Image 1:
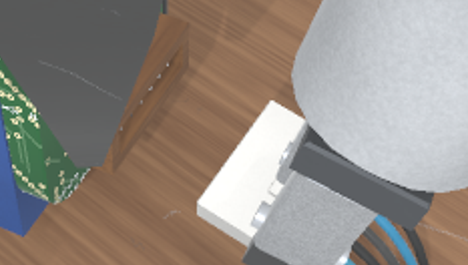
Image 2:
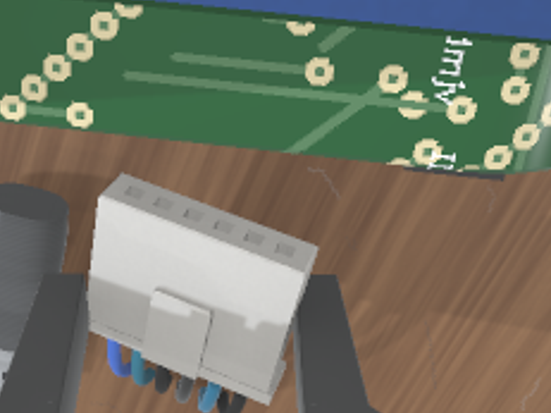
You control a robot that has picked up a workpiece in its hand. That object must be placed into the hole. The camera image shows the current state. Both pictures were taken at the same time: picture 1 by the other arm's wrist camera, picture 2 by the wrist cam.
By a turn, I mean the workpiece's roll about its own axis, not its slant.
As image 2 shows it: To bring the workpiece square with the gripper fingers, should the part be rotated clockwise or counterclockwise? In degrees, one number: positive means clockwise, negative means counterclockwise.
-20
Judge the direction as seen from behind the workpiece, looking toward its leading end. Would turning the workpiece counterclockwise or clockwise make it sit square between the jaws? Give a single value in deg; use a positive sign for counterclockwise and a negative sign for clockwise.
-20
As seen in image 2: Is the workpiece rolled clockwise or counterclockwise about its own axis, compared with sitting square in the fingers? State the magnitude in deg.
20° clockwise
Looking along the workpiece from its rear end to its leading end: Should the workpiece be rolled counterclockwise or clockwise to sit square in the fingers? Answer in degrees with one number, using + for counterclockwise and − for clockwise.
-20
